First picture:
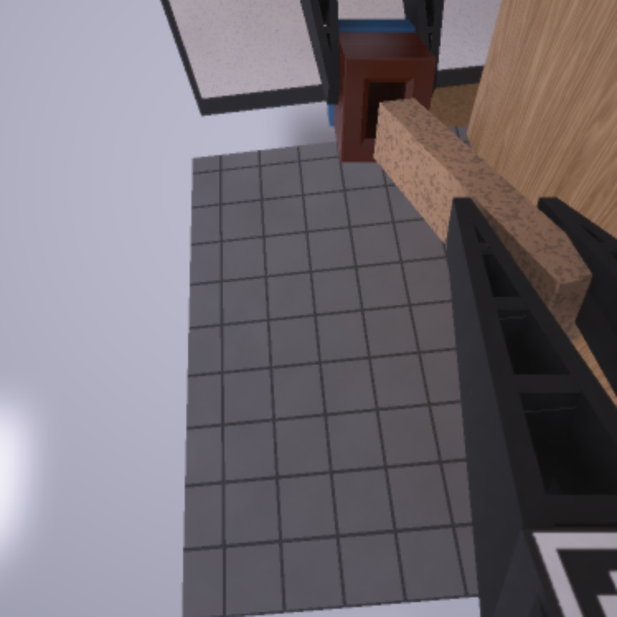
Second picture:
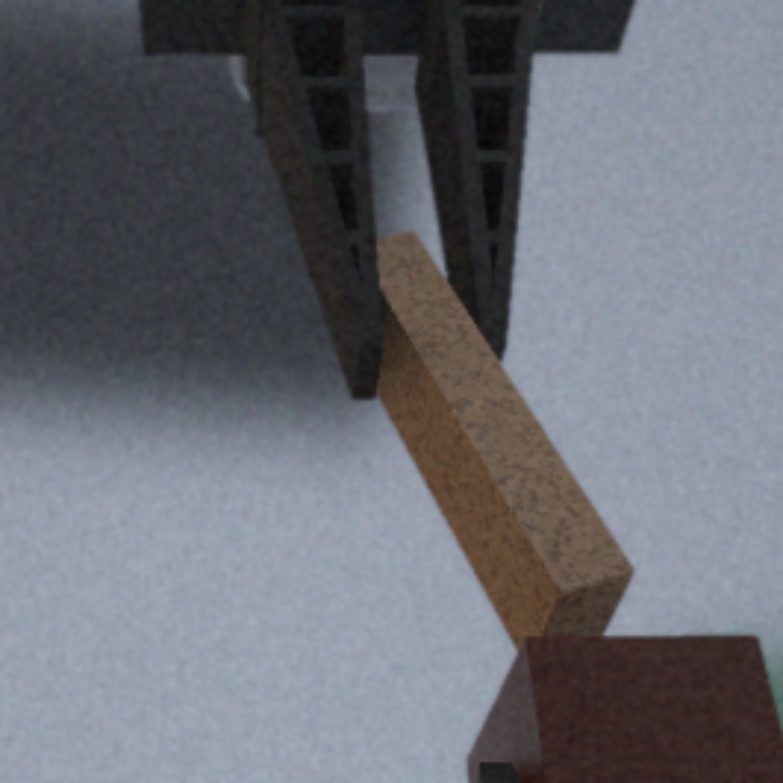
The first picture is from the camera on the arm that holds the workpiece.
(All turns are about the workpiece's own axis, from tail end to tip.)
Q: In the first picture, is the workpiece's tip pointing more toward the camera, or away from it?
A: away
